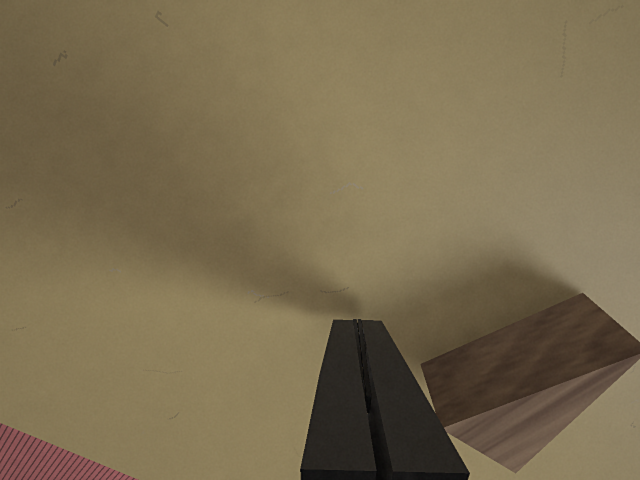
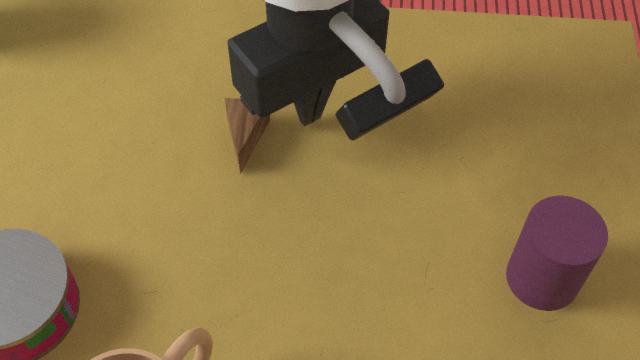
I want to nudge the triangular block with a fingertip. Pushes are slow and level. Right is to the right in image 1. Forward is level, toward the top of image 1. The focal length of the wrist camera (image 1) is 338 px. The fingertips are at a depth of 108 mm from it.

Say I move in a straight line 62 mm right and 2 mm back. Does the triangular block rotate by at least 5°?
Yes.

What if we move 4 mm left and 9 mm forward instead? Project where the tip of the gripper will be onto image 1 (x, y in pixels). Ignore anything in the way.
(343, 302)

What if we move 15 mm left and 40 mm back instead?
(310, 408)
